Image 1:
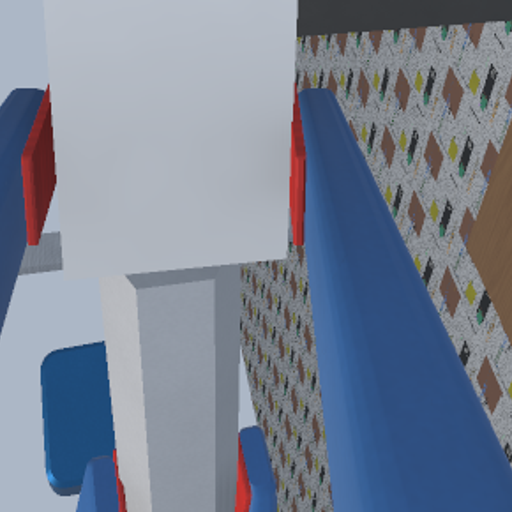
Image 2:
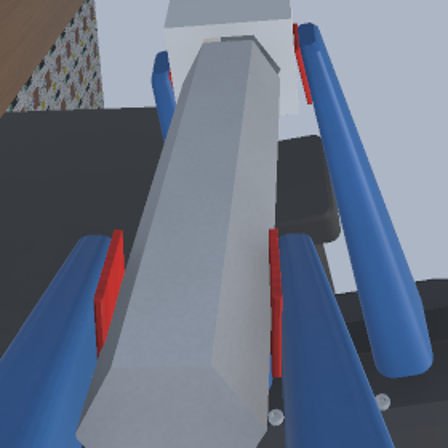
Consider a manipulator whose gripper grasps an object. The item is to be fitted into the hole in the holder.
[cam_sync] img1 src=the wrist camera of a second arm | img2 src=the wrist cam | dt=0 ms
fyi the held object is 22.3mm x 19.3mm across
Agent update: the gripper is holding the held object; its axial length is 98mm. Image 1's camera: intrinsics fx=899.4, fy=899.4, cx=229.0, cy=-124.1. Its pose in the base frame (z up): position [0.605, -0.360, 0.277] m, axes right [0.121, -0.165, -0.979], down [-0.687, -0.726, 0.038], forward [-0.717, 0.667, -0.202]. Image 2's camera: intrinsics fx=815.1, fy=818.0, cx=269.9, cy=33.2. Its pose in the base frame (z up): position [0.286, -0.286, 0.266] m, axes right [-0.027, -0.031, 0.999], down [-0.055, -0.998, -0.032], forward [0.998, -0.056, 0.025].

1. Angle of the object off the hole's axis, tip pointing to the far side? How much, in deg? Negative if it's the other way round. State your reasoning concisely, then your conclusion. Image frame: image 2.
Tip at (231, 80)
50 mm back along its center line: (210, 201)
If it were straight, that would be at (222, 235)
The difference has a component of 31.1 px to the near side
At about 4.47 px/mm, that's 31.1 / 4.47 = 7.0 mm
Its tail end leans asin(7.0 / 50) = 8° that way, so its tip points to the far side
So: 8
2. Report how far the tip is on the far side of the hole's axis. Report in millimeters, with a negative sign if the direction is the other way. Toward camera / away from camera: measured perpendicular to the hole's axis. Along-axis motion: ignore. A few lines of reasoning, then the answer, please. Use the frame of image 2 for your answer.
Image 2: tip at (231, 80), hole at (233, 72)
Image 1: tip at (169, 227), hole at (169, 200)
Let g be the gap along the axis, d the offset away from image 2's camera, and s the offset to the right in image 2
s ≈ -0.3 mm
In image 2 it looks 1.9 mm out along the axis: 0.53 g + 0.85 d = 1.9
In image 1 it looks 3.9 mm out along the axis: 0.76 g + 0.64 d + 0.14 s = 3.9
Solving: g = 7.0 mm, d = -2.1 mm
So: -2.1
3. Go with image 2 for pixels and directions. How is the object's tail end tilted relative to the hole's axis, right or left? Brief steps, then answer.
Tip at (231, 80)
50 mm back along its center line: (210, 201)
If it were straight, that would be at (222, 235)
The difference has a component of 13.4 px left
At about 5.83 px/mm, that's 13.4 / 5.83 = 2.3 mm
Its tail end leans asin(2.3 / 50) = 3° that way, so its tip points right
So: left
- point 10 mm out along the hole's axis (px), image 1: (170, 254)
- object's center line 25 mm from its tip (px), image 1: (173, 331)
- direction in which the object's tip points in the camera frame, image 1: [0.01, -0.87, -0.49]
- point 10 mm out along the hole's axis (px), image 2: (232, 96)
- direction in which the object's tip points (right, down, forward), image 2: [0.03, -0.35, 0.93]
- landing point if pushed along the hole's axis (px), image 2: (232, 64)
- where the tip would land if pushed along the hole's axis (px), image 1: (168, 189)
